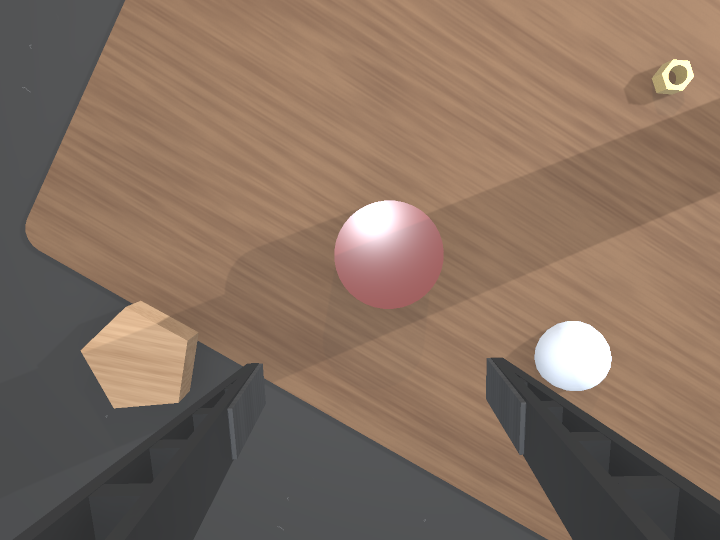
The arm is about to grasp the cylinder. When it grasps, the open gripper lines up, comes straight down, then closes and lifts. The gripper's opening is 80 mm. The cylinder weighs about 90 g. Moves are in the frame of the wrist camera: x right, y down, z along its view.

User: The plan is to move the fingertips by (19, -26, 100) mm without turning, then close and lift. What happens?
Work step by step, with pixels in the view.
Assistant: Open fingertips: (334, 294) and (464, 290)
Their height above the table: 16 mm
Way in: clear.
The fingers overlap it by 17 mm from their tips.
They meet a corner or a slope.
That's too steep for friction to hold.
Answer: It slips out as the fingers close.

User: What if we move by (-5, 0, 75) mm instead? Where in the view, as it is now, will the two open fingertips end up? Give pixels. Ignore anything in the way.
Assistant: (288, 344) and (432, 340)

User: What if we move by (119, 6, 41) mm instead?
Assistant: (538, 370) and (712, 366)

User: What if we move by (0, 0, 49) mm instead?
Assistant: (289, 354) and (453, 350)

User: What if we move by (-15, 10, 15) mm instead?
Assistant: (236, 398) and (436, 394)

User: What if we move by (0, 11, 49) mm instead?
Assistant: (289, 376) and (453, 372)

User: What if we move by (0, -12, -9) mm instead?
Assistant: (258, 356) and (494, 350)

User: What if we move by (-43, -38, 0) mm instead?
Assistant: (147, 278) and (367, 271)

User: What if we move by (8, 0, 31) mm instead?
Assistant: (300, 362) and (481, 358)
